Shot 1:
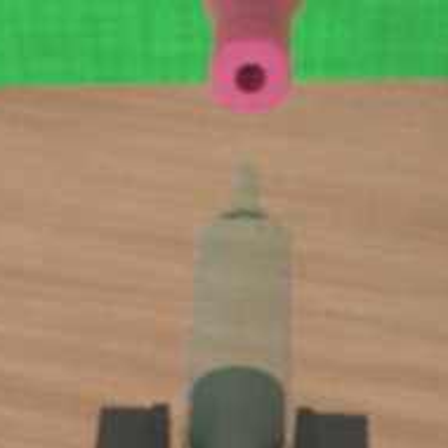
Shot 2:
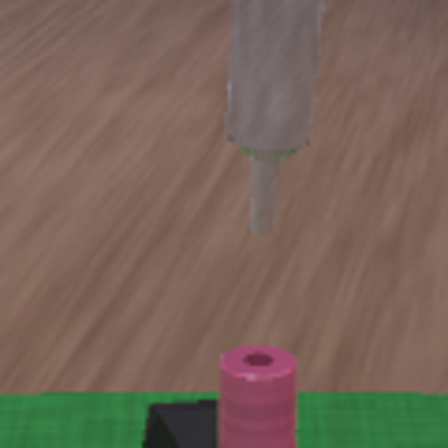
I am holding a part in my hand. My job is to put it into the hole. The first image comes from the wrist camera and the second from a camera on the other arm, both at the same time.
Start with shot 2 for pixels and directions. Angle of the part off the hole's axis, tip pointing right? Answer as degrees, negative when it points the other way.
-3

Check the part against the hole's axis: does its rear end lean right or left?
right

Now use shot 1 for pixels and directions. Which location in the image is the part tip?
(246, 170)

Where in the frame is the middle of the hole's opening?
(250, 78)

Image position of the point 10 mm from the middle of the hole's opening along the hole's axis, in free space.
(248, 123)

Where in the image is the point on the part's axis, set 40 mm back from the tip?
(236, 428)

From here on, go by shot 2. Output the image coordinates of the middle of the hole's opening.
(258, 359)

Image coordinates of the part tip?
(261, 230)

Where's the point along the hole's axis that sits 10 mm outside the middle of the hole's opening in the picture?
(259, 294)

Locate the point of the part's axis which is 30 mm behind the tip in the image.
(277, 16)

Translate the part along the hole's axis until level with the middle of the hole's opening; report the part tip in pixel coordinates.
(259, 359)

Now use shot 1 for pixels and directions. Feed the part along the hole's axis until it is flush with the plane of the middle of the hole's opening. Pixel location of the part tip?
(250, 80)
